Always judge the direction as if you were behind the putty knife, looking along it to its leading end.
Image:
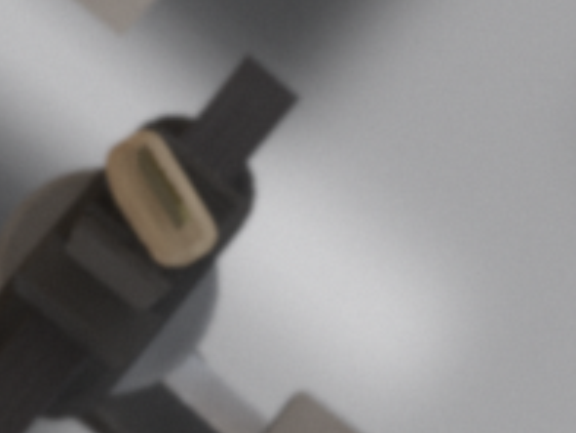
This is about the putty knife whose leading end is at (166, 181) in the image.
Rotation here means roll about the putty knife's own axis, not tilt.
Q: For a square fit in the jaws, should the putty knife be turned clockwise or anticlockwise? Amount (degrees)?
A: Clockwise, 18.6°
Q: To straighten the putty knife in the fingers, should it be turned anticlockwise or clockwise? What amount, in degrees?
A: Clockwise, 18.6°
